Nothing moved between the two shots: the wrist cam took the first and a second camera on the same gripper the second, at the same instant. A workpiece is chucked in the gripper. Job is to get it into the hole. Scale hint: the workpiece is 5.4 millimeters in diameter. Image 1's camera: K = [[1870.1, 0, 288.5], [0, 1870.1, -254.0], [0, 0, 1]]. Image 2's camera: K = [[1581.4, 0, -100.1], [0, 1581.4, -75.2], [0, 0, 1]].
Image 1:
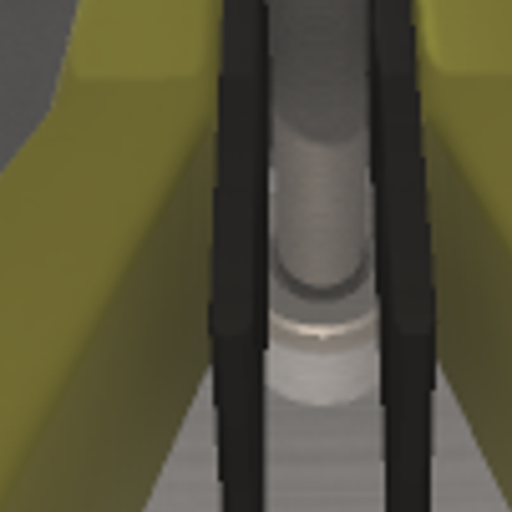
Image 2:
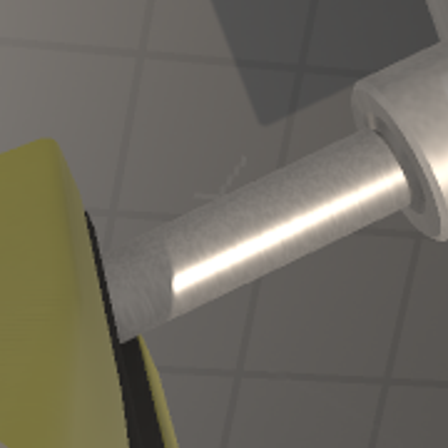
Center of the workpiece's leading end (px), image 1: (321,250)
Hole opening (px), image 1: (321,251)
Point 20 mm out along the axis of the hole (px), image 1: (318,70)
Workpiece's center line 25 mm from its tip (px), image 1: (317,14)
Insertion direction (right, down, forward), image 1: [0.02, 0.70, 0.71]
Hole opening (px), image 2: (394,163)
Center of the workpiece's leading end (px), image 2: (392,163)
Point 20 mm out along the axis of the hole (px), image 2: (110,299)
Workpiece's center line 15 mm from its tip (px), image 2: (179,265)
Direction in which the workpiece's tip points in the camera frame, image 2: [0.91, -0.42, 0.05]
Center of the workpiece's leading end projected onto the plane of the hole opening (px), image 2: (394,162)
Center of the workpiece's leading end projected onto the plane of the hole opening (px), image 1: (321,251)
